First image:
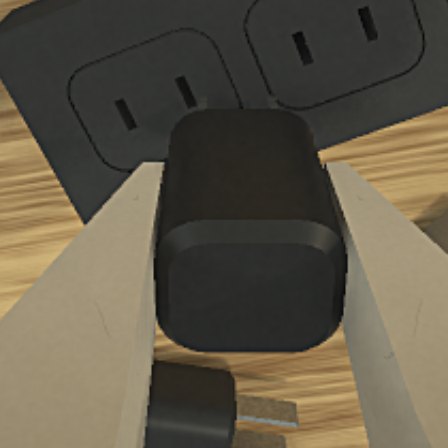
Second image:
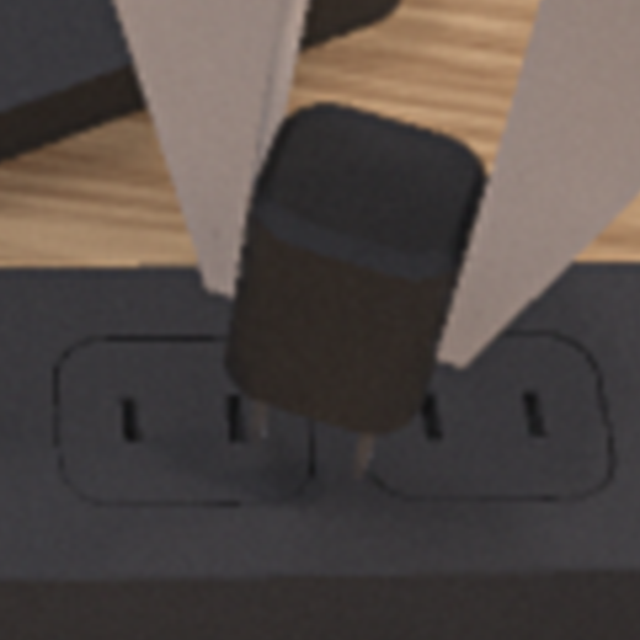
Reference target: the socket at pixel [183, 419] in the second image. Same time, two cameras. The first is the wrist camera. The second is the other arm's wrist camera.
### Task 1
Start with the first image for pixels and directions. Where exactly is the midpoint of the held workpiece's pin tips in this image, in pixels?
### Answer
(237, 110)
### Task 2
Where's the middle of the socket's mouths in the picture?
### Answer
(155, 103)
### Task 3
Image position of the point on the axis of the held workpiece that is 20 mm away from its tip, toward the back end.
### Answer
(241, 168)
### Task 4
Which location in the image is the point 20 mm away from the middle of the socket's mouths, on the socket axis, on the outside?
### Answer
(145, 156)
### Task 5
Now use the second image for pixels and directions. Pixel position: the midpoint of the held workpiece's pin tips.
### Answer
(311, 443)
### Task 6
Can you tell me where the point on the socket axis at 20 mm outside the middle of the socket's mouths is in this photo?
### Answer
(199, 318)
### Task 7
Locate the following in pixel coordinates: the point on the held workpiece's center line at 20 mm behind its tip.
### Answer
(334, 343)
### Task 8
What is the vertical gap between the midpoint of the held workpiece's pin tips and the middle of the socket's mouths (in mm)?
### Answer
3 mm
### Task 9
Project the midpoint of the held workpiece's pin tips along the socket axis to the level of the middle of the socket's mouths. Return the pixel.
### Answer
(307, 458)
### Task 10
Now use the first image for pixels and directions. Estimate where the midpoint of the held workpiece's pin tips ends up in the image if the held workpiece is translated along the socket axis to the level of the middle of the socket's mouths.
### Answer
(236, 103)
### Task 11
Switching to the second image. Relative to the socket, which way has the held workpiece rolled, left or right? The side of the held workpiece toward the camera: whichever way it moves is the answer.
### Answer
left
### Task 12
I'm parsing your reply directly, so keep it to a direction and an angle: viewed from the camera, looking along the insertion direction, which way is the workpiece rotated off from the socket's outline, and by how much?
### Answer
clockwise 22°
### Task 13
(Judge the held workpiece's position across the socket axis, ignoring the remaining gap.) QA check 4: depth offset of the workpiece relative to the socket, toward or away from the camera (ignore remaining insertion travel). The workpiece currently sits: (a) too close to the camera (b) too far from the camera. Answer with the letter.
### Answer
a
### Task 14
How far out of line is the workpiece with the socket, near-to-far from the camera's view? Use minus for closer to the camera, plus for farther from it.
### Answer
-2 mm
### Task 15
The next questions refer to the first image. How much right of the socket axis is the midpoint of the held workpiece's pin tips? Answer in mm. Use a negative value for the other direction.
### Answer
16
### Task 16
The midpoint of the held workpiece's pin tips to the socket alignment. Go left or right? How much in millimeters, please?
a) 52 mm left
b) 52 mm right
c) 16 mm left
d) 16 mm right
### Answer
c
